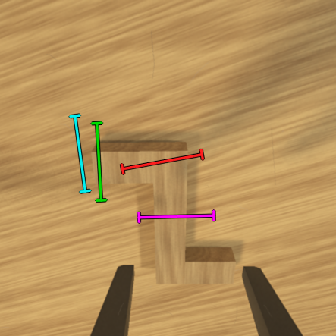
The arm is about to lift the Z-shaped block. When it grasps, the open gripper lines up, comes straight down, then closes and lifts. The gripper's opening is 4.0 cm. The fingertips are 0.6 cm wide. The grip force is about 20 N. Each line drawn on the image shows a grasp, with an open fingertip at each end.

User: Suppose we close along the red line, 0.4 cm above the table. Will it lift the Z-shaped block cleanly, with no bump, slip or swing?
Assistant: No.
